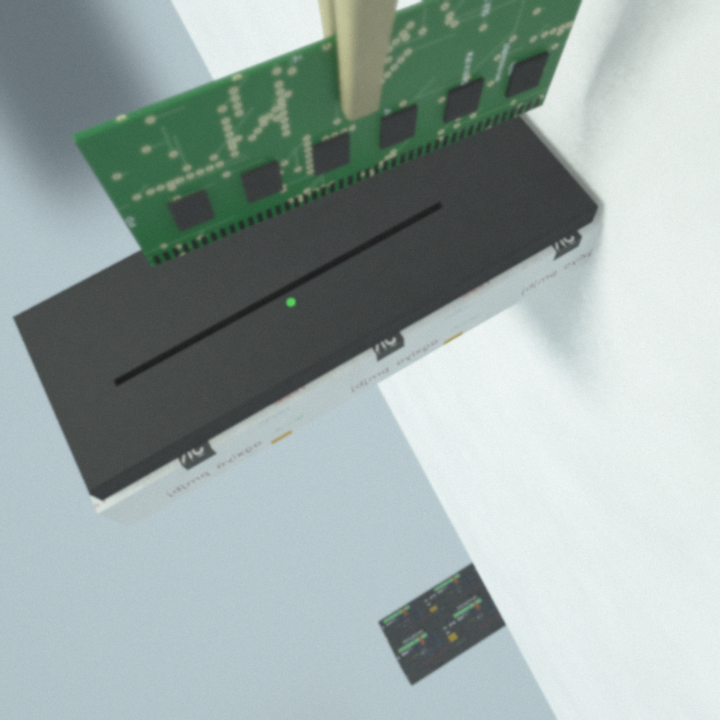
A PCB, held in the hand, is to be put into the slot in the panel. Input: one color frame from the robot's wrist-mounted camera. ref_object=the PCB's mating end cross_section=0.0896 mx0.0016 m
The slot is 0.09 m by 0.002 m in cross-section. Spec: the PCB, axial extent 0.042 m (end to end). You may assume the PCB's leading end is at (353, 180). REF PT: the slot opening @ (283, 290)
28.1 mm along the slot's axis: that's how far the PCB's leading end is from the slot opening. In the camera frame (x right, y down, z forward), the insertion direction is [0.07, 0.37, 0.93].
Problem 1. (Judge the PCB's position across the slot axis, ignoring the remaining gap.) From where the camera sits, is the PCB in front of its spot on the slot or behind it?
behind
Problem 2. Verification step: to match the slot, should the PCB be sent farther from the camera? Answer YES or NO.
NO
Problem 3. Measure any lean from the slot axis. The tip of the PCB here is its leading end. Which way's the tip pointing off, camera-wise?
Away from the camera.
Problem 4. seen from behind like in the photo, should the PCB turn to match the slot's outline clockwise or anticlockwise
anticlockwise
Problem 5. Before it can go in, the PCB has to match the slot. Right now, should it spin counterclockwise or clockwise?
counterclockwise
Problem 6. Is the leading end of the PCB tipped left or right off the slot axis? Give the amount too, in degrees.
3° left
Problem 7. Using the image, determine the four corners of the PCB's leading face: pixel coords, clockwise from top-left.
(160, 256), (530, 104), (533, 109), (162, 263)
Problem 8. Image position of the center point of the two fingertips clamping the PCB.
(353, 100)
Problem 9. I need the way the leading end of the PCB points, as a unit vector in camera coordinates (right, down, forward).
[0.00, 0.31, 0.95]
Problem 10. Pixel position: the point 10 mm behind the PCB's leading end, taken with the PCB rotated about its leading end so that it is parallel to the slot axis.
(349, 150)
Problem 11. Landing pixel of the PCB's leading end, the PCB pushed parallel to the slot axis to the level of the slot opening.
(363, 249)
